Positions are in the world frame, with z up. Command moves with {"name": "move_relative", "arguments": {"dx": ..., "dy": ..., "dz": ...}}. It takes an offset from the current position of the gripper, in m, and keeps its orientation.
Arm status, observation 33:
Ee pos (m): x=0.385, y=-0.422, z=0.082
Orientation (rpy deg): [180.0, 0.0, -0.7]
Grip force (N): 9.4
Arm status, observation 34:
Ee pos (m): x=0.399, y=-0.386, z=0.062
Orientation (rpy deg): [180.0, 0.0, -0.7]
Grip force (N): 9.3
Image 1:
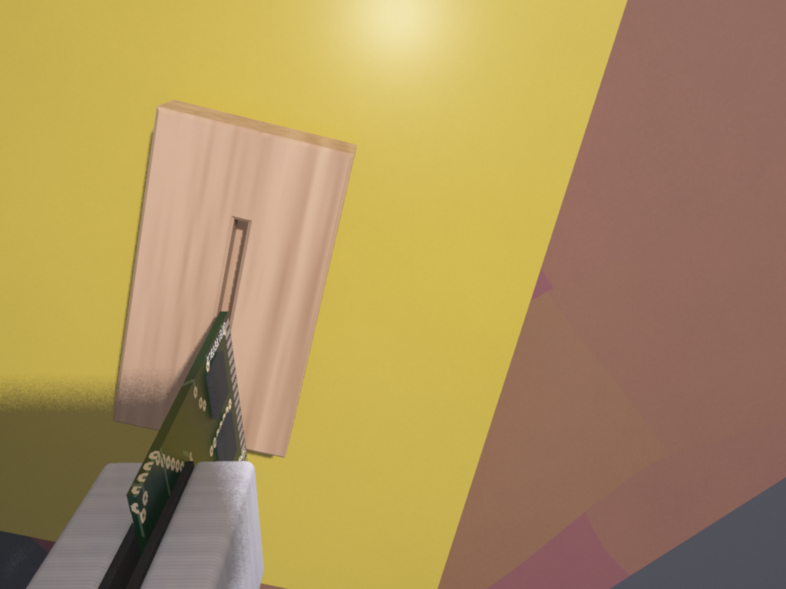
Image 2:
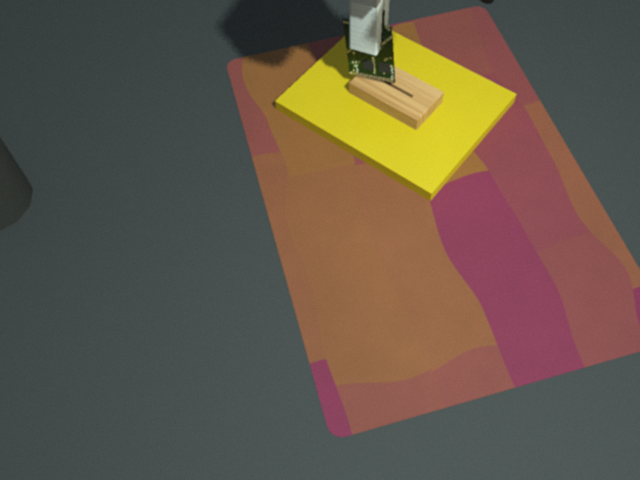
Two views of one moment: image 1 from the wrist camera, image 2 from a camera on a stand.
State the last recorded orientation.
[180.0, 0.0, -0.7]
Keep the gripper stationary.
{"name": "move_relative", "arguments": {"dx": 0.000, "dy": 0.000, "dz": 0.000}}
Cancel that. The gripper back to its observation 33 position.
{"name": "move_relative", "arguments": {"dx": -0.014, "dy": -0.036, "dz": 0.020}}
